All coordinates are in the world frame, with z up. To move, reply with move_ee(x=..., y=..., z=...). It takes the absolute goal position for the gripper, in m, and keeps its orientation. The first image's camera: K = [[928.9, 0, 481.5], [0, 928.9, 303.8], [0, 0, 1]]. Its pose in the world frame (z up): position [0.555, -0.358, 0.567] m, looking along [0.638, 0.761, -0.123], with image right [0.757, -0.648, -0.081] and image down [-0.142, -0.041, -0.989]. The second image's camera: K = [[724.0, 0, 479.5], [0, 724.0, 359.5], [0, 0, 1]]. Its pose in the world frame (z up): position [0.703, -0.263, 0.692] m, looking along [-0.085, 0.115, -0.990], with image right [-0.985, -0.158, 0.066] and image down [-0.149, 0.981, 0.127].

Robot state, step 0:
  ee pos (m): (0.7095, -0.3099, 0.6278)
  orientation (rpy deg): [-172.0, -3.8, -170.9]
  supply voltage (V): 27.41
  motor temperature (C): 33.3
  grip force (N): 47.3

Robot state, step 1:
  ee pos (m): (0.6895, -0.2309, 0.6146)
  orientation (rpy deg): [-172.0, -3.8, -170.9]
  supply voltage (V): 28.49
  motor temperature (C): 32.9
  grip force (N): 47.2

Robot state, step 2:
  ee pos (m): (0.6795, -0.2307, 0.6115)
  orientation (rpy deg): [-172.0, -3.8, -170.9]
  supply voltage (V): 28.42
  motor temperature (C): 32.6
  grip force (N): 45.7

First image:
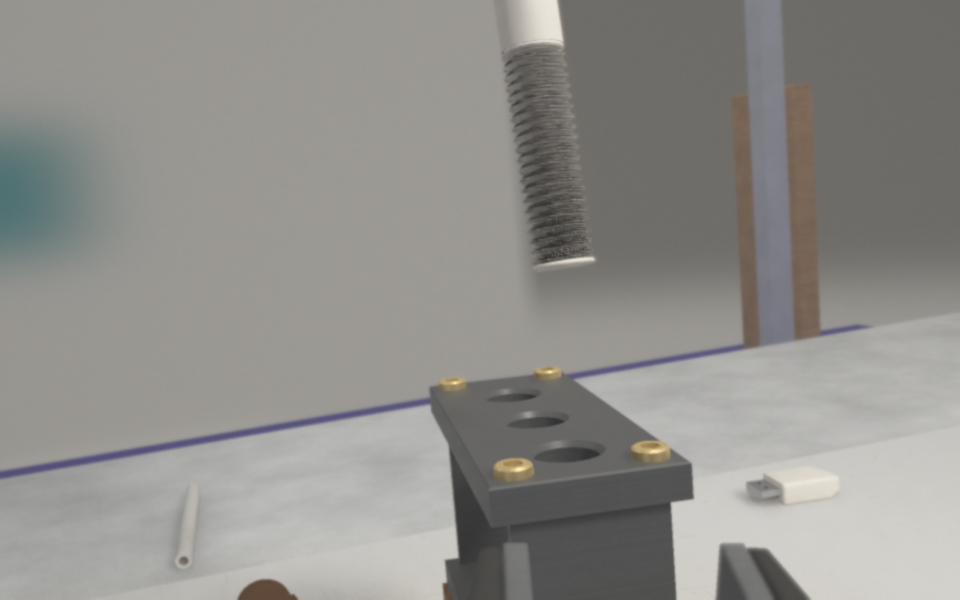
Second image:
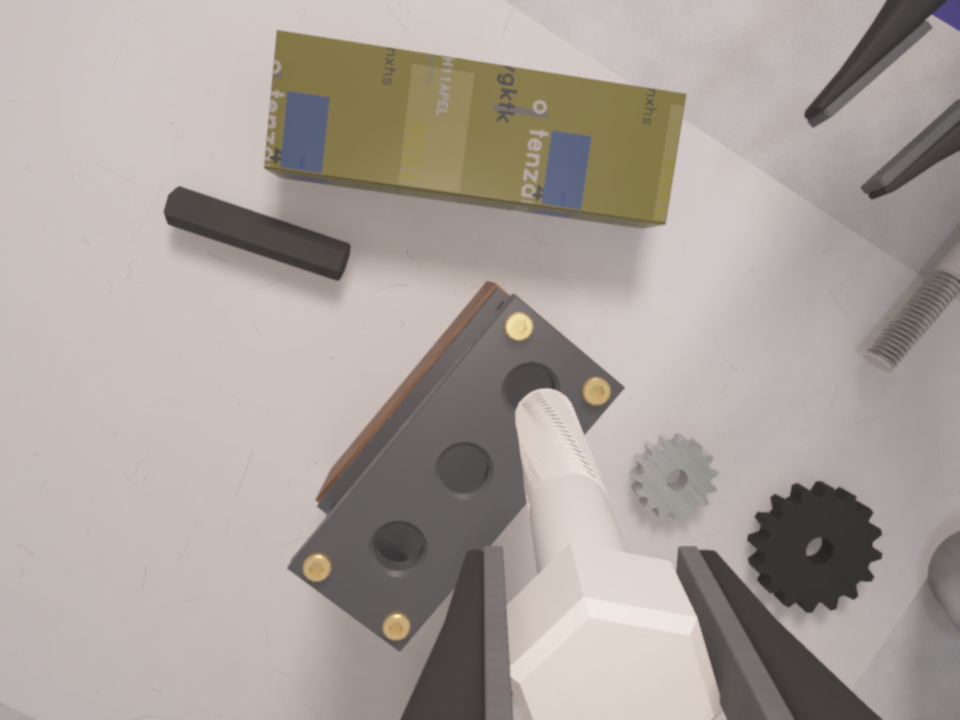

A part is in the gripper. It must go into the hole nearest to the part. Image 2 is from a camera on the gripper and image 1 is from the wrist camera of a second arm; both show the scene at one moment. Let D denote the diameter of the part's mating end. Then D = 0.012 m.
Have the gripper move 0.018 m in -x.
move_ee(x=0.6615, y=-0.2307, z=0.6115)

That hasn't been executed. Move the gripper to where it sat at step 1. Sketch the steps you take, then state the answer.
Now at (0.6795, -0.2307, 0.6115)
Move by (0.0100, -0.0002, 0.0031)
x: 0.6795 + 0.0100 = 0.6895
y: -0.2307 - 0.0002 = -0.2309
z: 0.6115 + 0.0031 = 0.6146
Answer: move_ee(x=0.6895, y=-0.2309, z=0.6146)

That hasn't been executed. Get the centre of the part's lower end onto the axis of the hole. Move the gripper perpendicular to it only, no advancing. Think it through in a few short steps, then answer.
Now at (0.6795, -0.2307, 0.6115)
Move by (-0.0021, 0.0008, 0.0000)
x: 0.6795 - 0.0021 = 0.6774
y: -0.2307 + 0.0008 = -0.2299
z: 0.6115 + 0.0000 = 0.6115
Answer: move_ee(x=0.6774, y=-0.2299, z=0.6115)

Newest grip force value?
45.7 N
